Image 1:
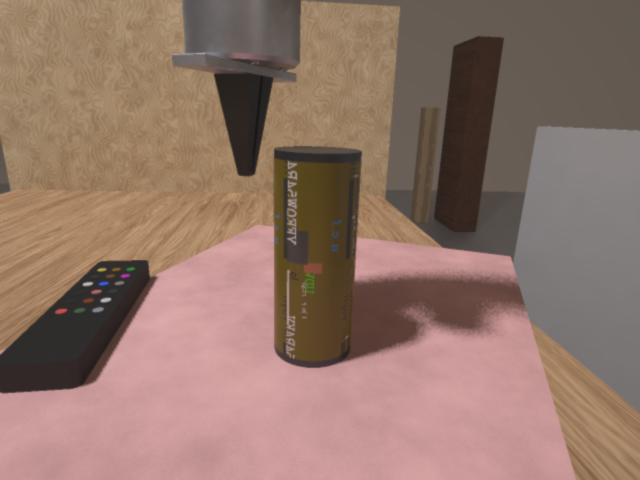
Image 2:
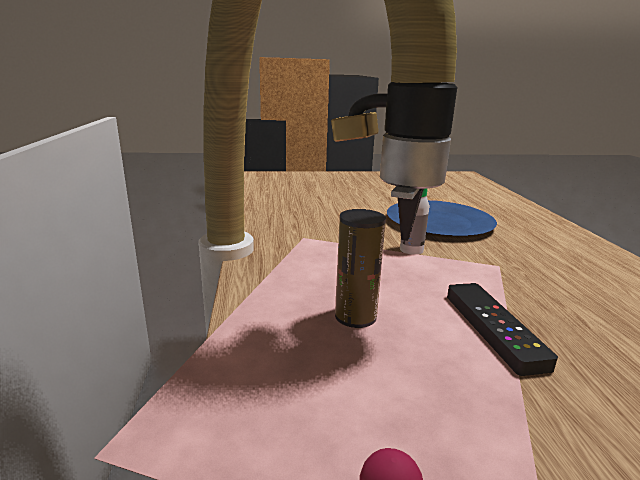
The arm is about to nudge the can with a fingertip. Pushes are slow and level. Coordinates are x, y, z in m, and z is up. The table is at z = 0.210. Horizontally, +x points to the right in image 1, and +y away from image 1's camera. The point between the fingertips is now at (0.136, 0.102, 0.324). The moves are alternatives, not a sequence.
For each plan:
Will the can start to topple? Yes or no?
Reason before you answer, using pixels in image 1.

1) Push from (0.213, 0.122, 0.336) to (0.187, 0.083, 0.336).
Center of mass: (314, 254)
Path: (360, 157) to (324, 162)
The push is 0.126 m up, and the edge of the base is 0.026 m past the center of mass.
Tipping takes table friction over about 0.2, and most tables have more.
Answer: Yes

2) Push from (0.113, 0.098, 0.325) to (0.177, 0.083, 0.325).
Center of mass: (314, 254)
Path: (210, 173) to (307, 179)
The push is 0.115 m up, and the edge of the base is 0.026 m past the center of mass.
Tipping takes table friction over about 0.2, and most tables have more.
Answer: Yes
